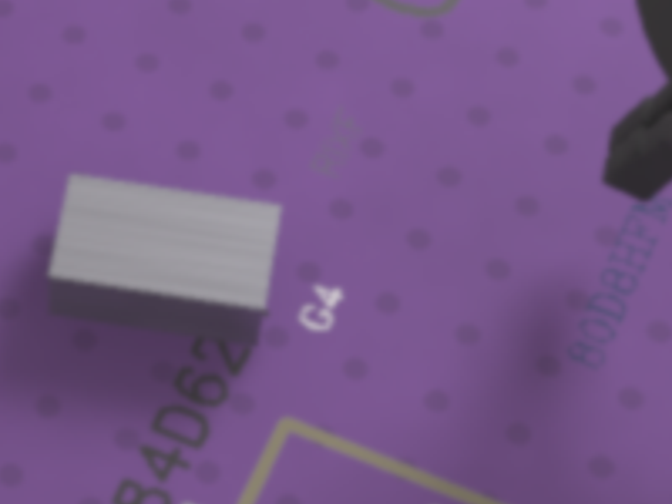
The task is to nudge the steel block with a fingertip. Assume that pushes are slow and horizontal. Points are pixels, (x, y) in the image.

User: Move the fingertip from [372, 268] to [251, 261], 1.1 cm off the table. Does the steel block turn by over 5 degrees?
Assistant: No.
